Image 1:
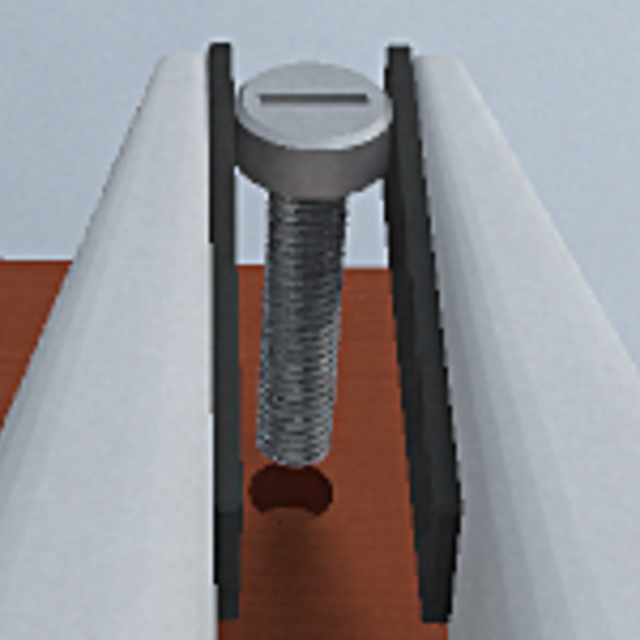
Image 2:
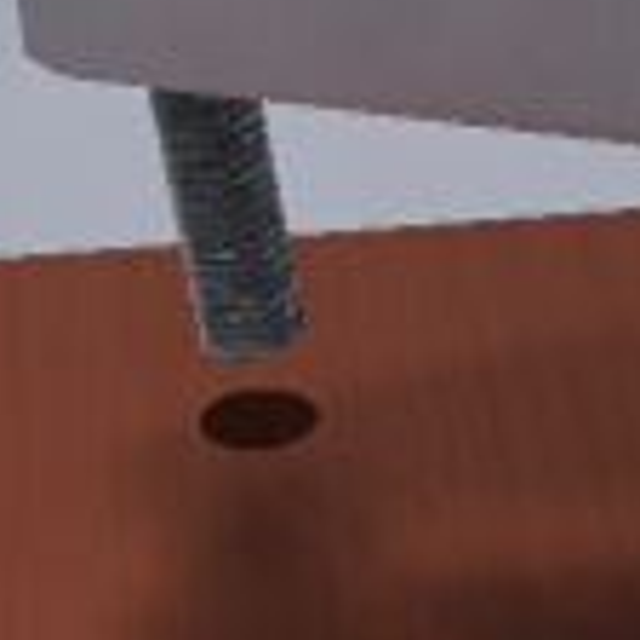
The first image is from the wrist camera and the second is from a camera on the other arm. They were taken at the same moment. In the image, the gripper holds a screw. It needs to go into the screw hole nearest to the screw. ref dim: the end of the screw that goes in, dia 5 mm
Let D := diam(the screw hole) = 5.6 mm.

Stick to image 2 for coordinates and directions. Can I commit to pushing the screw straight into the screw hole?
Not yet. Tilt the screw's tail end 6.0° right, pivoting on its leading end. Then slide it straight in.
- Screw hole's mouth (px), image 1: (290, 491)
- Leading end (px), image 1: (293, 444)
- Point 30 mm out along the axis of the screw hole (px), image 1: (308, 137)
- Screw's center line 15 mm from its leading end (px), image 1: (304, 255)
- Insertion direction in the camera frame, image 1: [0.00, 0.80, 0.60]
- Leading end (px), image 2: (253, 333)
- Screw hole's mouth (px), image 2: (259, 418)
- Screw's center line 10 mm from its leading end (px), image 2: (213, 136)
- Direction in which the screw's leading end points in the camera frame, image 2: [0.11, 0.80, 0.59]
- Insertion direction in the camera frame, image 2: [0.00, 0.80, 0.59]
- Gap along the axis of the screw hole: 4.5 mm
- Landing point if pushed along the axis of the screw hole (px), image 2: (260, 418)
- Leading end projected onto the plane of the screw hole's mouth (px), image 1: (291, 492)

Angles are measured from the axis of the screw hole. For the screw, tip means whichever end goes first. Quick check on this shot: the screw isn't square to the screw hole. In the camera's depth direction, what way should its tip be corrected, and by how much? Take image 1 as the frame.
Away from the camera, 6.0°

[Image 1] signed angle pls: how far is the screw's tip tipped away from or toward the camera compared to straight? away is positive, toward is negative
-6.0°

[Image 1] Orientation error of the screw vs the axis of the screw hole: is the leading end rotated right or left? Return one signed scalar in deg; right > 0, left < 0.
-0.4
